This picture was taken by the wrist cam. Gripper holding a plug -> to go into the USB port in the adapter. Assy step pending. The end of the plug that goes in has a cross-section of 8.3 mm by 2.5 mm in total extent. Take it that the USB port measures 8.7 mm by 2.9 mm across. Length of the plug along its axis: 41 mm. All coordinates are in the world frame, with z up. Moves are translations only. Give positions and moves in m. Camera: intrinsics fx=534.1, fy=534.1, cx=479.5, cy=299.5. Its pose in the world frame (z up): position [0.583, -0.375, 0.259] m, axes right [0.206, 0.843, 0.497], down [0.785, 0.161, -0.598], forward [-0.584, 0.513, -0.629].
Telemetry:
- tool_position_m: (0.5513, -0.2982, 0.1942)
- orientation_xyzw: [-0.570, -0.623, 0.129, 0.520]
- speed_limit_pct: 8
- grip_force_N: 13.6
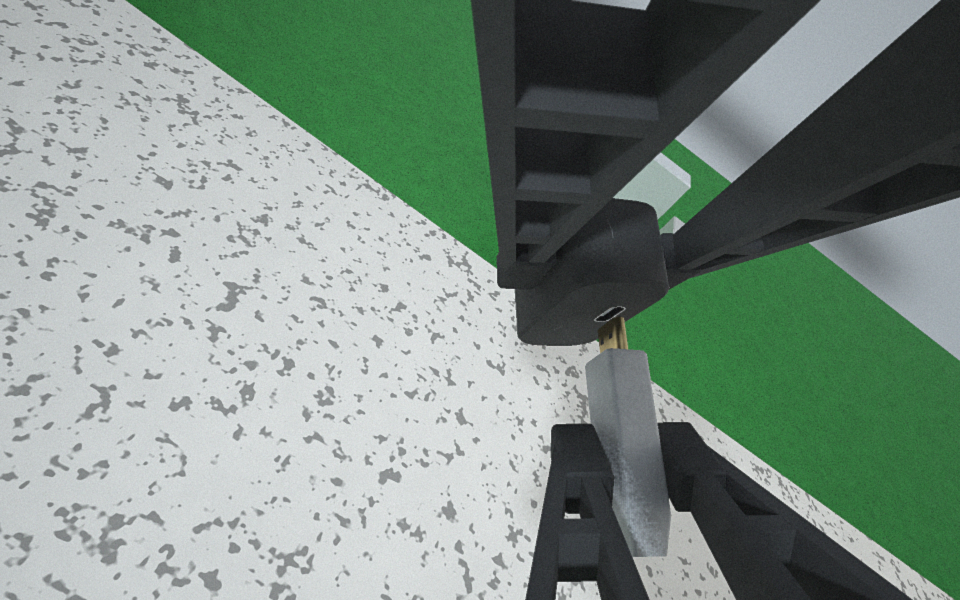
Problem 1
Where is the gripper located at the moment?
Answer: (0.5513, -0.2982, 0.1942)
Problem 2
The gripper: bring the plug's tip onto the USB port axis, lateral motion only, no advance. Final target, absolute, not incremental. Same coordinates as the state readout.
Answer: (0.5513, -0.2982, 0.1943)
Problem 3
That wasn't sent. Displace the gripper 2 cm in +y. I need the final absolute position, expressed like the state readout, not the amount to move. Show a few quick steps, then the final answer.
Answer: Now at (0.5513, -0.2982, 0.1942)
Move by (0.0000, 0.0200, 0.0000)
x: 0.5513 + 0.0000 = 0.5513
y: -0.2982 + 0.0200 = -0.2782
z: 0.1942 + 0.0000 = 0.1942
Answer: (0.5513, -0.2782, 0.1942)
